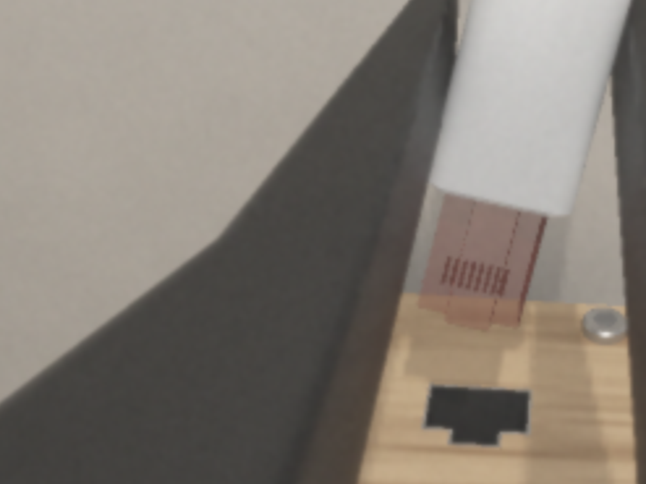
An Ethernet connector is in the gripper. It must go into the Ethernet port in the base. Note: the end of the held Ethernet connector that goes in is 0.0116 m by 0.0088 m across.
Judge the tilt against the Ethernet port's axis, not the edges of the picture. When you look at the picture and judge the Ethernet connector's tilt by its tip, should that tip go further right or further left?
The tip should go further right.
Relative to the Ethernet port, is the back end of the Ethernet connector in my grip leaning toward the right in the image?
Yes
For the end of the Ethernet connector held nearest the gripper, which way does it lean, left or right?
right
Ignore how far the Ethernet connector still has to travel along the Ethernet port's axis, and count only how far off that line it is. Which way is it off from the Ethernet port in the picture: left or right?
Left
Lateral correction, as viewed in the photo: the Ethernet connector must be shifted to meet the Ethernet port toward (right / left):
Right
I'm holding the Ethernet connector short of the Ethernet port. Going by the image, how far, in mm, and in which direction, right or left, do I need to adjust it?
1.9 mm, right
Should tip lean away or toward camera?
away
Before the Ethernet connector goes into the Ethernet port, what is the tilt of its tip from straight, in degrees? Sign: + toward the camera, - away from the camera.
+11.7°
